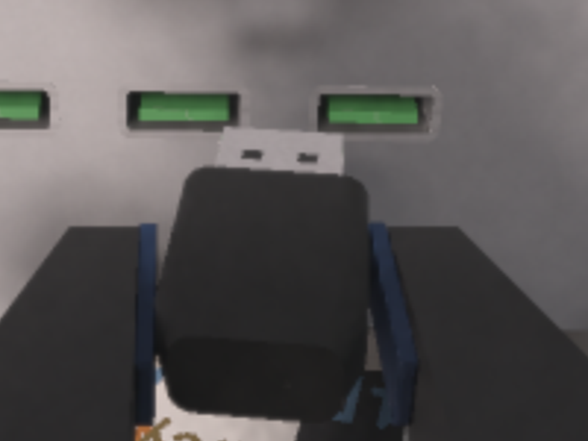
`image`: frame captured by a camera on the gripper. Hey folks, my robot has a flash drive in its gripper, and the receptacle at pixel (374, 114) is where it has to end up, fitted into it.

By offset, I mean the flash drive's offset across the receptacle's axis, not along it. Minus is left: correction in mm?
10.0 mm

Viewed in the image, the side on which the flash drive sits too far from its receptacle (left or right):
Left

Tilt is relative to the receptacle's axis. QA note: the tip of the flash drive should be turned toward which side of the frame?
Left

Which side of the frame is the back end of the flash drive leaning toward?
Left

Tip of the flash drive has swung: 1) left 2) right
2

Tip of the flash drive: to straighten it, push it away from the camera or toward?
Toward

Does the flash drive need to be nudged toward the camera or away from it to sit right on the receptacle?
Away from it

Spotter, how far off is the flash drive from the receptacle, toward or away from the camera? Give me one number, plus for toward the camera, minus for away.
+4.8 mm

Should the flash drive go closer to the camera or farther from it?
Farther
